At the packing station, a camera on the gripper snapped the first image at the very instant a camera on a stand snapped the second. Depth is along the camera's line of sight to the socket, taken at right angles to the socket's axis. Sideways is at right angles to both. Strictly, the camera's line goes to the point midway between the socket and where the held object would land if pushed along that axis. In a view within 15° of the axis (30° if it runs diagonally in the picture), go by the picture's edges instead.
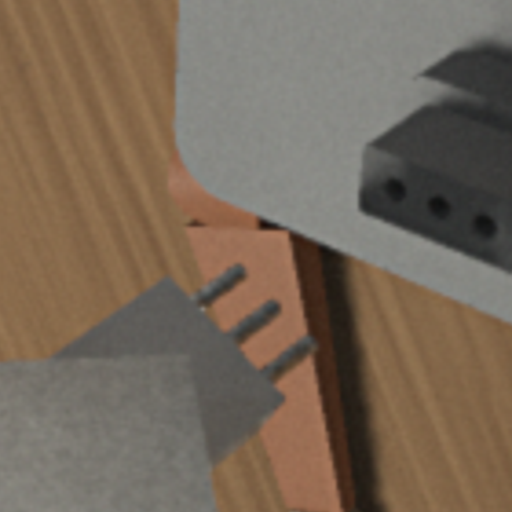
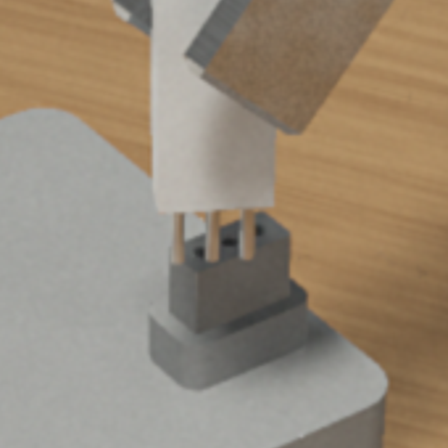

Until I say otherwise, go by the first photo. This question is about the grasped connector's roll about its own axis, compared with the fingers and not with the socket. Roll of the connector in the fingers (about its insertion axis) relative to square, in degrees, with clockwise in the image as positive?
28°
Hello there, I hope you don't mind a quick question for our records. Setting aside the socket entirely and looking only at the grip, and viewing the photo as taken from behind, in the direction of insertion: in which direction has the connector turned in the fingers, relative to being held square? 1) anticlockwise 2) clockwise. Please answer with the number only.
2
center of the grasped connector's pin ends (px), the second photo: (212, 257)
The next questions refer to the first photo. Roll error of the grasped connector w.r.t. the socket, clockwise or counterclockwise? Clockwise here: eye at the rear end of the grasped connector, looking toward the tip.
clockwise
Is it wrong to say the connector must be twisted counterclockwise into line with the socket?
No
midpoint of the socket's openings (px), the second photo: (229, 240)
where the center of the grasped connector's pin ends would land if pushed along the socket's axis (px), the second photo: (211, 309)
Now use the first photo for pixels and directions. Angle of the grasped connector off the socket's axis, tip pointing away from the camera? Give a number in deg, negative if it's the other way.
0
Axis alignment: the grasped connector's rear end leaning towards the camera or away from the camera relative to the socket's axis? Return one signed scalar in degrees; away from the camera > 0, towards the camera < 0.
0
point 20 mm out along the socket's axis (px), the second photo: (232, 73)
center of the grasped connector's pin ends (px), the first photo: (274, 307)
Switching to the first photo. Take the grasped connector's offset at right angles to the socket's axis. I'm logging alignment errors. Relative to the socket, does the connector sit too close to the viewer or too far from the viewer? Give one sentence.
It sits too far from the viewer.
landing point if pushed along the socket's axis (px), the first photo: (323, 269)
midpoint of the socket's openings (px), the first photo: (437, 208)
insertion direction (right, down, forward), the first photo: [0.63, -0.39, 0.67]
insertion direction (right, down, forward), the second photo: [0.00, 0.72, 0.69]
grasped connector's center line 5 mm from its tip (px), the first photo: (232, 339)
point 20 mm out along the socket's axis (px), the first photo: (267, 340)
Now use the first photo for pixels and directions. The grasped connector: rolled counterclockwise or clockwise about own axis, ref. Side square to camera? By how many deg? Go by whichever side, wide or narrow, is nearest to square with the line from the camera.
10° counterclockwise
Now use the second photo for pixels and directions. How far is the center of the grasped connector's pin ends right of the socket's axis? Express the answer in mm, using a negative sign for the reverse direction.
-1.8
